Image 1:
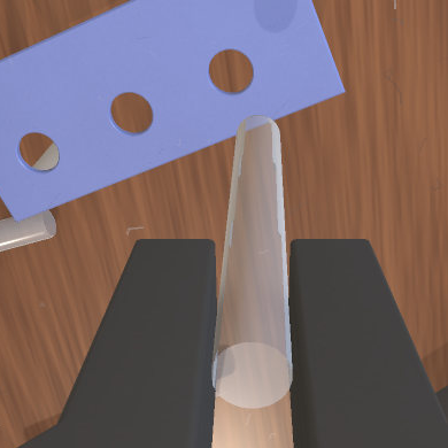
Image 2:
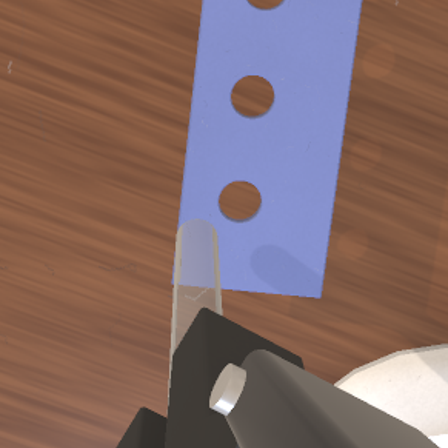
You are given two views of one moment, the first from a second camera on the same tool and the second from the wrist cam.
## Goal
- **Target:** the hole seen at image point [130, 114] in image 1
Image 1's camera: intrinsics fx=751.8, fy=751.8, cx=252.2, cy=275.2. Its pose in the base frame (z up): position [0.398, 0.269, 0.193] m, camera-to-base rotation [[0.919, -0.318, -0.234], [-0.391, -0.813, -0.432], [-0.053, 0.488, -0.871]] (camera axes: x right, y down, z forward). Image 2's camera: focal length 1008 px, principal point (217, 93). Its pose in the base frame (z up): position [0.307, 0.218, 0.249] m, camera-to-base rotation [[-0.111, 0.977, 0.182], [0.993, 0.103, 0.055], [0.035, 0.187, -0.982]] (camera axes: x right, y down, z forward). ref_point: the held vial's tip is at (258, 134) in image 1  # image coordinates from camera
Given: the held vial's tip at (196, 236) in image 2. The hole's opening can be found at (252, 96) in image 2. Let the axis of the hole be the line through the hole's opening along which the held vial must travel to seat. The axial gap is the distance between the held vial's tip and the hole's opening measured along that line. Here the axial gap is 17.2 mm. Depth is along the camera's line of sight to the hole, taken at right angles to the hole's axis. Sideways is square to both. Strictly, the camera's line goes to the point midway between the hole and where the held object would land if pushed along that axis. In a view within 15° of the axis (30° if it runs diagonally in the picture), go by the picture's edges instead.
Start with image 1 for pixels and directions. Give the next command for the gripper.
Move the held vial 25.5 mm left and 12.8 mm away from the camera. Then guide it straight in.
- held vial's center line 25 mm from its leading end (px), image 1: (256, 182)
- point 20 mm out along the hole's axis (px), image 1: (110, 145)
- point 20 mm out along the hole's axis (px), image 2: (259, 115)
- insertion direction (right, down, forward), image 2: [-0.03, -0.19, 0.98]
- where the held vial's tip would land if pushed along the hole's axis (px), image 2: (195, 211)
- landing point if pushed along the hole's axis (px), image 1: (262, 108)

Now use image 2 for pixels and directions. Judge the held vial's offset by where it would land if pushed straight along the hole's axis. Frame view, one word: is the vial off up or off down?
down

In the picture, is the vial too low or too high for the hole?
It's too low in the picture.

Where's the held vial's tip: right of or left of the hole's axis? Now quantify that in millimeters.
12.5 mm left

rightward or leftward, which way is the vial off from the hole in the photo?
leftward
